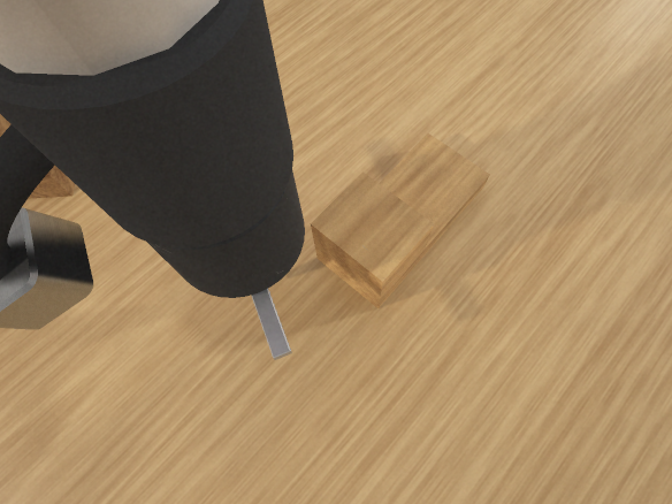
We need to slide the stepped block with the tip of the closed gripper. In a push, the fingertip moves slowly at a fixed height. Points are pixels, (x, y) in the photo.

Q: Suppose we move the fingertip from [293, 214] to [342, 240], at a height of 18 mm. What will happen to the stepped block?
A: It slides, and turns counterclockwise by about 15° (seen from above).
